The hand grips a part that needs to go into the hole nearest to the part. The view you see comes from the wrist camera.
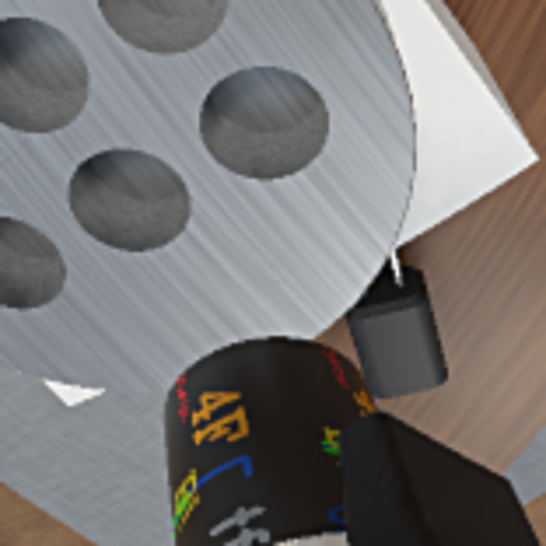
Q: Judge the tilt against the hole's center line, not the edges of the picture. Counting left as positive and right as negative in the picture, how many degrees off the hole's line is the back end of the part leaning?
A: -9.0°

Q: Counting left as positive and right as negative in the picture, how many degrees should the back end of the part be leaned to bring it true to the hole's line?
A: 9.0°

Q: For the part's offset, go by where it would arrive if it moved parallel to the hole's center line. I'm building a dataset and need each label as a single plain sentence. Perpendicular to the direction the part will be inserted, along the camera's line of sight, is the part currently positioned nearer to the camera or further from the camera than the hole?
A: It is positioned further from the camera.

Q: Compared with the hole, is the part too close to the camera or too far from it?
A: Too far

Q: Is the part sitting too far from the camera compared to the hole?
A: Yes

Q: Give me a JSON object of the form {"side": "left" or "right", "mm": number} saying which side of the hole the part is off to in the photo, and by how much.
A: {"side": "right", "mm": 1.9}

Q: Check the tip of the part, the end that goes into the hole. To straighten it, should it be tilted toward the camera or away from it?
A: Toward the camera

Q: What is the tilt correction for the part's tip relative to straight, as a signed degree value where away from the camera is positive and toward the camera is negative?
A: -4.2°
